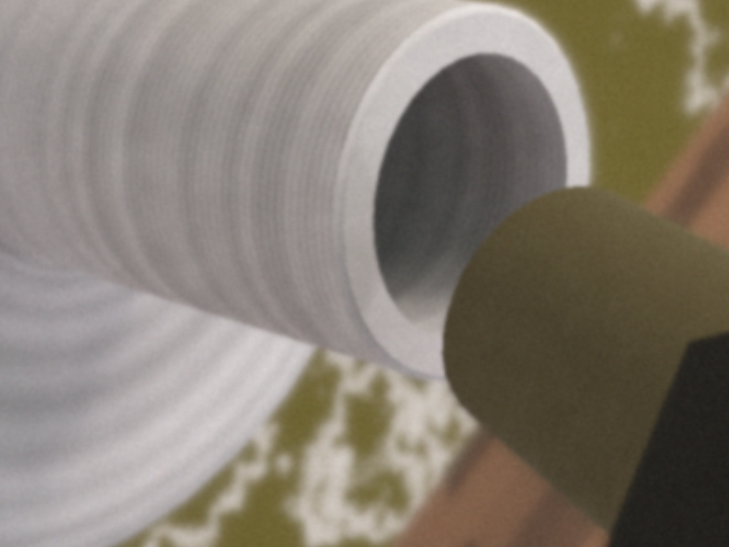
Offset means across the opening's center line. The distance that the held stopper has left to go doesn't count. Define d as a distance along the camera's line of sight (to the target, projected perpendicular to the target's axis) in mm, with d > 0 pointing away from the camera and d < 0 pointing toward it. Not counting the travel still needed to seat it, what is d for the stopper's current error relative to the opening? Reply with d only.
-4
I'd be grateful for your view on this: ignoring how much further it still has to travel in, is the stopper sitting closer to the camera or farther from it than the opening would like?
closer
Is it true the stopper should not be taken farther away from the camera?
No
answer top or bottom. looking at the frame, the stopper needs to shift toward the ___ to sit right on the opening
top
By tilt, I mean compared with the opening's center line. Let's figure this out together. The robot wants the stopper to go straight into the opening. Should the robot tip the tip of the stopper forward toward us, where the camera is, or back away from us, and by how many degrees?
Forward toward us, 7 degrees.
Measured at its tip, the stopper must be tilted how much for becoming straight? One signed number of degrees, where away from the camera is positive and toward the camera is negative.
-7°
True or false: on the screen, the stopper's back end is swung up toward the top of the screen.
False
